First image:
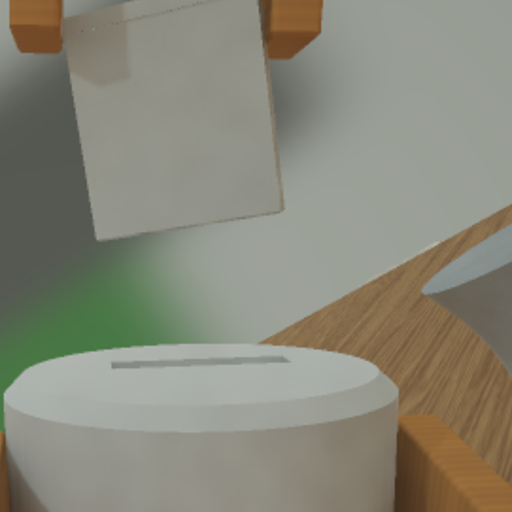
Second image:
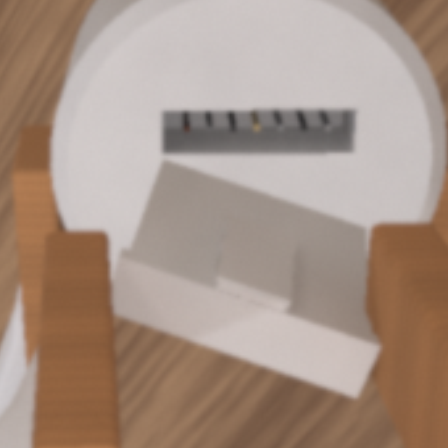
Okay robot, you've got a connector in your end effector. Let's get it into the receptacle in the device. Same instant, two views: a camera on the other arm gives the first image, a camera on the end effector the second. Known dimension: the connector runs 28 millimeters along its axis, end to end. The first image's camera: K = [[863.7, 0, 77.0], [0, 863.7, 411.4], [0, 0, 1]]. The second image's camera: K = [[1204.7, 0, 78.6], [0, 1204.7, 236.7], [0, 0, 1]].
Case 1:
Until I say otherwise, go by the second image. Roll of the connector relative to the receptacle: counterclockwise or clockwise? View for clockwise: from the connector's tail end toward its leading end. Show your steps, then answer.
Across its leading end, its midline runs from (156, 178) to (356, 247)
Matched to the receptacle, that would run from (151, 207) to (363, 217)
So it's rolled about 18° clockwise
So: clockwise
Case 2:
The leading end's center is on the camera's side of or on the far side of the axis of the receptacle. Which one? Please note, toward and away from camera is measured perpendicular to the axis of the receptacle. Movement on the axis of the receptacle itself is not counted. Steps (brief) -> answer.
The second image: leading end at (255, 212), receptacle at (258, 132)
The first image: leading end at (189, 226), receptacle at (198, 362)
Let g be the gap along the axis, d the offset away from the second image's camera, and s the offset to the right in the second image
s ≈ -2.3 mm
In the second image it looks 8.9 mm out along the axis: 0.32 g + 0.95 d + 0.02 s = 8.9
In the first image it looks 17.7 mm out along the axis: 0.99 g - 0.15 d + 0.06 s = 17.7
Solving: g = 18.5 mm, d = 3.2 mm
So: far side
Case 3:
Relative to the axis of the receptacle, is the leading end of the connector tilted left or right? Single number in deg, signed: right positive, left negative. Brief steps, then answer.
Leading end at (255, 212)
20 mm back along its center line: (244, 291)
If it were straight, that would be at (270, 288)
The difference has a component of 26.2 px left
At about 10.19 px/mm, that's 26.2 / 10.19 = 2.6 mm
Its tail end leans asin(2.6 / 20) = 7° that way, so its leading end points right
So: +7
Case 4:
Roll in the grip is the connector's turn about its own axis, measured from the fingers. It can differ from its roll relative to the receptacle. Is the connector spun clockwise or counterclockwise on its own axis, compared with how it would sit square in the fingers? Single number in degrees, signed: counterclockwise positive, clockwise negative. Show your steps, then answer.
Across its leading end, its midline runs from (156, 178) to (356, 247)
Square in the fingers, that would run from (151, 207) to (363, 218)
So it's rolled about 17° clockwise
So: -17
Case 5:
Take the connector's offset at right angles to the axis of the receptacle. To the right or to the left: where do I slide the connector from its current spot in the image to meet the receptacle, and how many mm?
To the right, 2.3 mm
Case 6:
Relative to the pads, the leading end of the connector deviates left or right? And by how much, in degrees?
right, 11 deg
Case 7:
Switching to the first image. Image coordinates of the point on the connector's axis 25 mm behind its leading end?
(162, 23)
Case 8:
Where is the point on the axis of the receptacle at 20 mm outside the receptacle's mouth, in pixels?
(197, 214)
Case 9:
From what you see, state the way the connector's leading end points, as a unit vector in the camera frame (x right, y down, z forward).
[0.17, 0.96, 0.23]
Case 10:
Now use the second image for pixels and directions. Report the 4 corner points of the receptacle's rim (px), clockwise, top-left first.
(162, 110), (356, 109), (353, 153), (162, 154)
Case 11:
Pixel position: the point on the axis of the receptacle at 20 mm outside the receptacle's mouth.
(271, 187)
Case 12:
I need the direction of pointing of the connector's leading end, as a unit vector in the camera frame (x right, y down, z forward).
[0.19, -0.41, 0.89]
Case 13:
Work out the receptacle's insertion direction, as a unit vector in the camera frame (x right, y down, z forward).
[0.06, -0.39, 0.92]
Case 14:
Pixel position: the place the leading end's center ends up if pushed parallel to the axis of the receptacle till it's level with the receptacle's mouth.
(245, 158)
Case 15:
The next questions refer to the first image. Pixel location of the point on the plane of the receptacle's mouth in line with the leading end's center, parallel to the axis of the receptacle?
(191, 366)
